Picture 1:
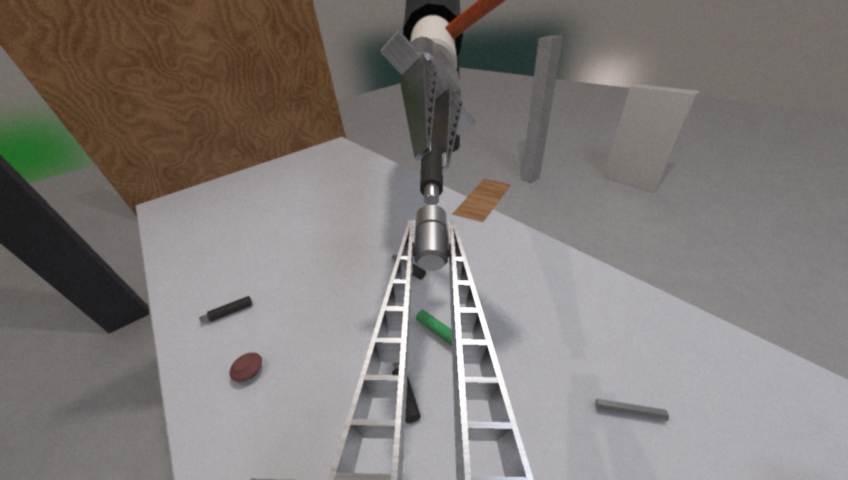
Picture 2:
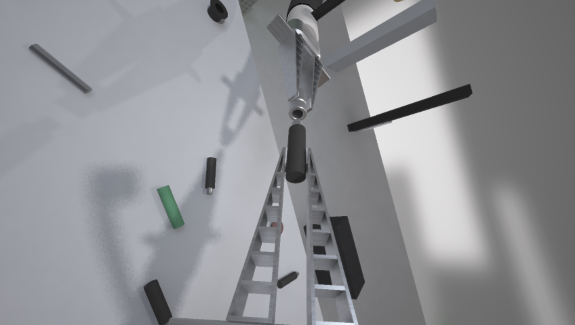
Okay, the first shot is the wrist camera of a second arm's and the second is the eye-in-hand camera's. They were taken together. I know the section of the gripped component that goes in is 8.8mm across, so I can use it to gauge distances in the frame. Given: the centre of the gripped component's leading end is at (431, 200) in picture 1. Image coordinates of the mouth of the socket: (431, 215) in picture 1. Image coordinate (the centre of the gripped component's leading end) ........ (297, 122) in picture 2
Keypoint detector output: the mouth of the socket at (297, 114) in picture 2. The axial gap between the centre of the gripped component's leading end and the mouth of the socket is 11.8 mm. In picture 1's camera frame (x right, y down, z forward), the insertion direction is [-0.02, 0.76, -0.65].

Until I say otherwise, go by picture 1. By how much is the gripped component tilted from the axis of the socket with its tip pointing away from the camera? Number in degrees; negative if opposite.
0
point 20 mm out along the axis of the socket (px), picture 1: (431, 191)
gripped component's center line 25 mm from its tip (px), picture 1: (431, 173)
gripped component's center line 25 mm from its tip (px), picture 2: (296, 143)
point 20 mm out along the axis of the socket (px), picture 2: (297, 129)
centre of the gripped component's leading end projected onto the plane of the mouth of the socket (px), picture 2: (297, 114)
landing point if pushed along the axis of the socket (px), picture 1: (431, 215)
